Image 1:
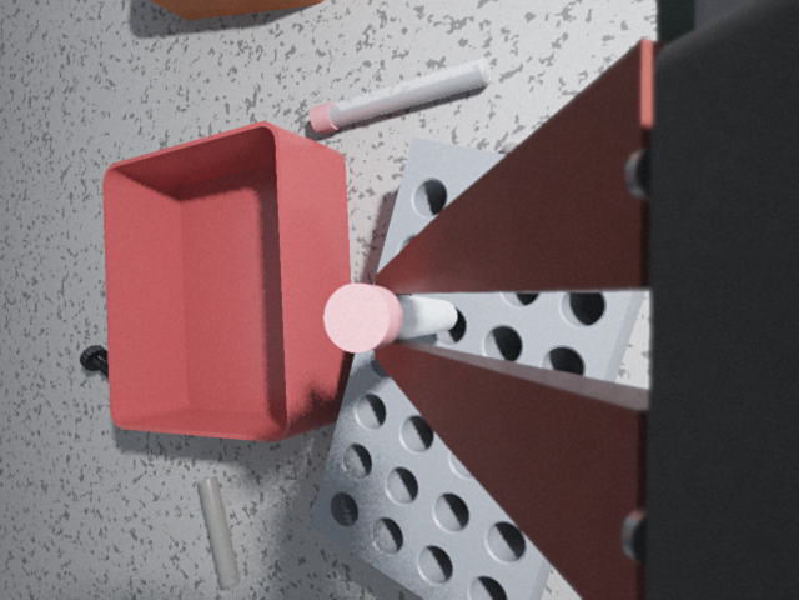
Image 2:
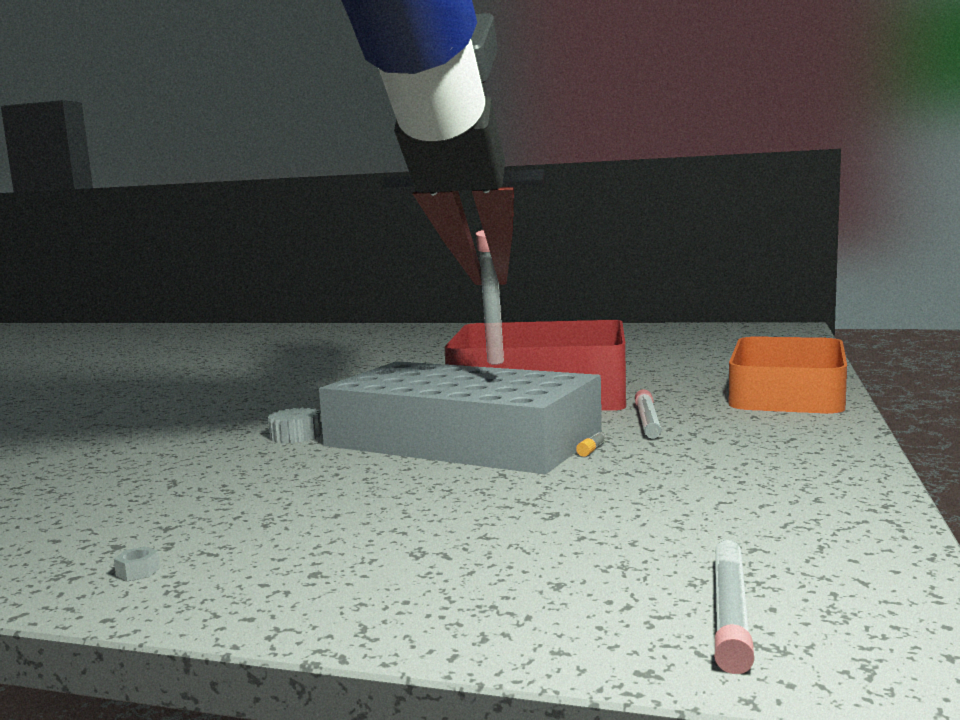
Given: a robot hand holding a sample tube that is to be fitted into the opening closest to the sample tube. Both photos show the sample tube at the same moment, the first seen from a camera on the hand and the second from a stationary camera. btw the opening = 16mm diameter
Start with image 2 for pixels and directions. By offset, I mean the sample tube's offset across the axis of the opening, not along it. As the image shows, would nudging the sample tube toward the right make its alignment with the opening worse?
Yes

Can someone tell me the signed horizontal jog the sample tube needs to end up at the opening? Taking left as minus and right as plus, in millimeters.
-3.9 mm

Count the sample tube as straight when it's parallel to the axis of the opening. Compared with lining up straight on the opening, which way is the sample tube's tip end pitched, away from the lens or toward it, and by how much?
Away from the lens, 14°

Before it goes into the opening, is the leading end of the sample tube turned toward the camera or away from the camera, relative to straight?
away

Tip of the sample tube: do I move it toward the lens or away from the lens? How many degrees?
Toward the lens, 14°

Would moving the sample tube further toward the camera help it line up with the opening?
No

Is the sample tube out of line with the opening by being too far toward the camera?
Yes

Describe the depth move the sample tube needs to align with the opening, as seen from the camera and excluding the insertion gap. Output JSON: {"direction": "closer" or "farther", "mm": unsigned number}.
{"direction": "farther", "mm": 4.9}
